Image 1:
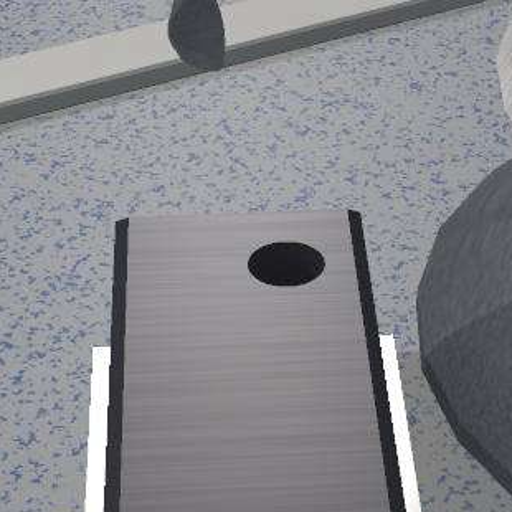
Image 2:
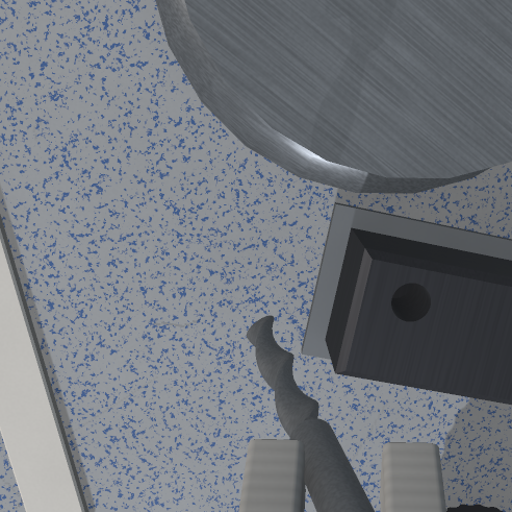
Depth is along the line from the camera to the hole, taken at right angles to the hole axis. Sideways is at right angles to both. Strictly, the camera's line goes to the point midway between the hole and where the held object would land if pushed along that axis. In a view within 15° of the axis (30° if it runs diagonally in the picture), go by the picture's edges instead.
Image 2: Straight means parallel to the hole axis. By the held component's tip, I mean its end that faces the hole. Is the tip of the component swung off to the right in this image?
No.

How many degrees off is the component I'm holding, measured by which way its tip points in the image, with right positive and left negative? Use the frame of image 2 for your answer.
-7°

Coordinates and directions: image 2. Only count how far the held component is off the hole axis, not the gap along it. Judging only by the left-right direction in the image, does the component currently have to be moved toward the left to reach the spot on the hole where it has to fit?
No

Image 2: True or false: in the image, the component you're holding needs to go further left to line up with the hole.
False

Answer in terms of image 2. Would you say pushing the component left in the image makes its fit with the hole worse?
Yes

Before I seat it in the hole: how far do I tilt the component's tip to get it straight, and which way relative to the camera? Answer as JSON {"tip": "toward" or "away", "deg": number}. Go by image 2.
{"tip": "away", "deg": 10}

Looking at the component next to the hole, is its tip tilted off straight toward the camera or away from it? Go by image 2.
Its tip is tilted off toward the camera.
